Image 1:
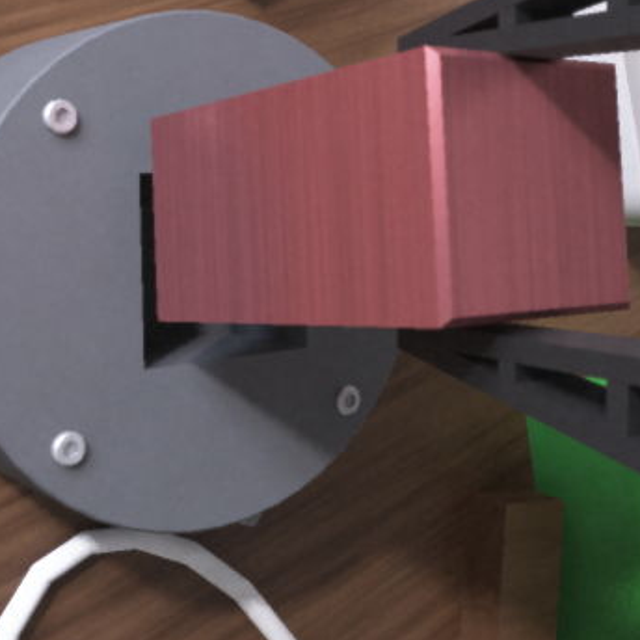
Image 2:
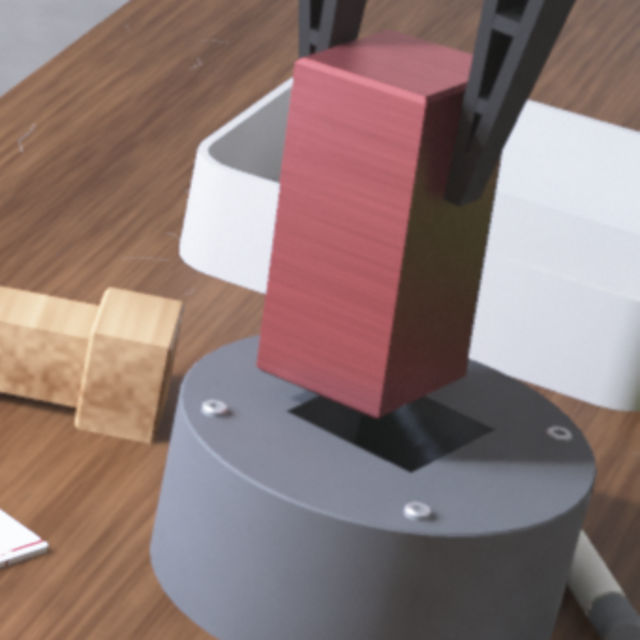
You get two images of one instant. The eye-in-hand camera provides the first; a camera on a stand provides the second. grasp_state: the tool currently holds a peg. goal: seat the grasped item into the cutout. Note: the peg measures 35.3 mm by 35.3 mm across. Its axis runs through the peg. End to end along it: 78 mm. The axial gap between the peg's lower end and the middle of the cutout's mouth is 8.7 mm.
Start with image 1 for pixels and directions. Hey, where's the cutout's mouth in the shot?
[227, 264]
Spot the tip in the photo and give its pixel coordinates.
[238, 218]
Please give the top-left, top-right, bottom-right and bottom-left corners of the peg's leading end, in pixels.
[154, 126], [309, 131], [316, 302], [160, 313]
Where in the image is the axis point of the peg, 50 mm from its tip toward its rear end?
[407, 199]
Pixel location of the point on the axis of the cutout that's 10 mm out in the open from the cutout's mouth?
[255, 267]
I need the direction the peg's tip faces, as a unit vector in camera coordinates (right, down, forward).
[-0.62, 0.08, 0.78]
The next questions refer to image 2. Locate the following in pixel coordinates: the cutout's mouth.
[390, 420]
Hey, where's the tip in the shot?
[360, 375]
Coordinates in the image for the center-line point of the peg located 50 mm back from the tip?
[389, 179]
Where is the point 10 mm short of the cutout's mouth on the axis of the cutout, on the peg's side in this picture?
[399, 383]
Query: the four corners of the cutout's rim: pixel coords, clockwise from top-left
[285, 411], [371, 370], [495, 429], [411, 473]
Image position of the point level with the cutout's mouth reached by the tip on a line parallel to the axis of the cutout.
[352, 407]
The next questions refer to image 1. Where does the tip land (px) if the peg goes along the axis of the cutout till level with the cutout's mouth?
[214, 217]
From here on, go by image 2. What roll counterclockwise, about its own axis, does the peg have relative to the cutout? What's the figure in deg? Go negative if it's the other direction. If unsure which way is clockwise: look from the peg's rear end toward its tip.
-2
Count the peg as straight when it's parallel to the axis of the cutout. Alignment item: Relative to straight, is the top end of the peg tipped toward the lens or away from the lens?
The top end is tipped 2° away from the lens.
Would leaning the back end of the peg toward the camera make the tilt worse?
No
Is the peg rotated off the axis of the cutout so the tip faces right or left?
Right
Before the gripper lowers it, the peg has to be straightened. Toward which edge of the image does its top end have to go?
Right
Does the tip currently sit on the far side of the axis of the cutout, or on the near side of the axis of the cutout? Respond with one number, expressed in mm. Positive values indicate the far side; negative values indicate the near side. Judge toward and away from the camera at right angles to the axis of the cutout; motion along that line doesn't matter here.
2
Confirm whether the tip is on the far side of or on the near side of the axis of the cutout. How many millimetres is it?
Far side, 2 mm
